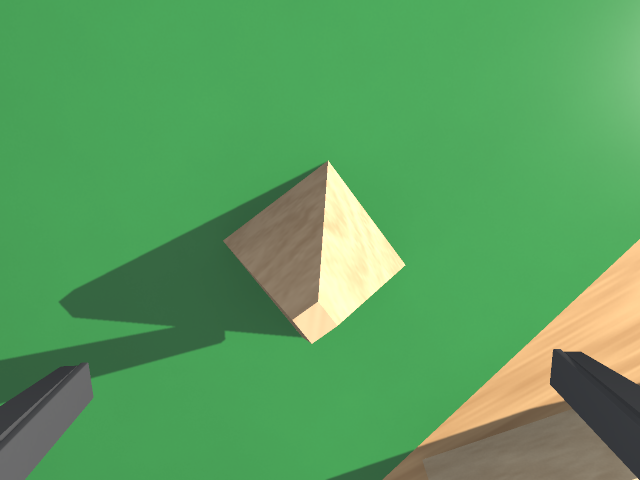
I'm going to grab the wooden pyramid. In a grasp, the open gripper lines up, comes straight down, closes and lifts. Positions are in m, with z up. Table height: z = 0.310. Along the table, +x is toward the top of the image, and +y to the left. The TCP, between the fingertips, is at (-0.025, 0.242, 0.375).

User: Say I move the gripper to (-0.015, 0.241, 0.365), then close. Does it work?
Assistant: Yes
